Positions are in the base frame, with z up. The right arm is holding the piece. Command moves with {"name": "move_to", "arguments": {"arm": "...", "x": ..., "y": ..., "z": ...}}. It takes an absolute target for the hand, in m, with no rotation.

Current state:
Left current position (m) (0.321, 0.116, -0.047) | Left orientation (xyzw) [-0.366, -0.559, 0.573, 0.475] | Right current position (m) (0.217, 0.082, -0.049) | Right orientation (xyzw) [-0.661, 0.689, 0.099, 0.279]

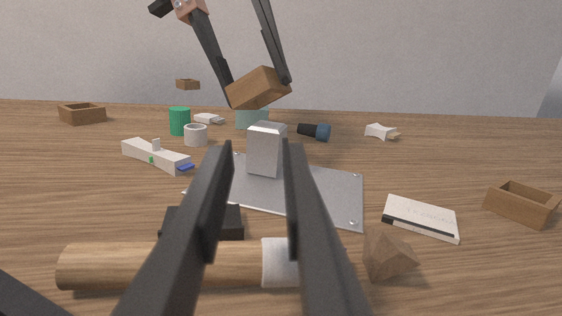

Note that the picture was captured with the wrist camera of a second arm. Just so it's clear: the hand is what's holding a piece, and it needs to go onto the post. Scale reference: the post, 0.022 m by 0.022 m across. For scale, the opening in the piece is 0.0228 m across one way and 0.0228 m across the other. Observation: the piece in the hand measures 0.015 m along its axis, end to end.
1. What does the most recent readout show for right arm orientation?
[-0.661, 0.689, 0.099, 0.279]
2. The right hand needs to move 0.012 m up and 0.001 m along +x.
{"name": "move_to", "arguments": {"arm": "right", "x": 0.218, "y": 0.082, "z": -0.037}}
